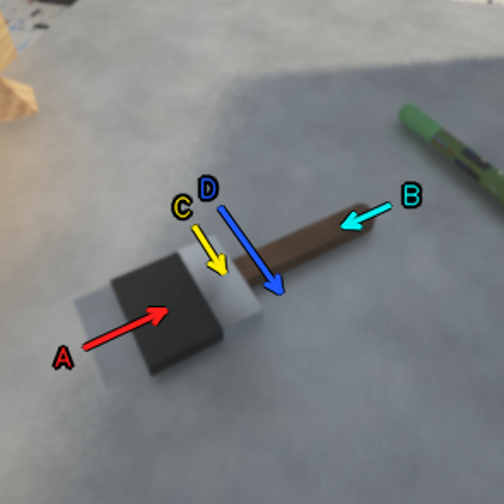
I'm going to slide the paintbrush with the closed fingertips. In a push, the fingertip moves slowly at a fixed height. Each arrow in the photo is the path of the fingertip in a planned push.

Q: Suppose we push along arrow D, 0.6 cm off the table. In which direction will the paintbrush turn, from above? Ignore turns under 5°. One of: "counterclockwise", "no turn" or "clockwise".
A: clockwise
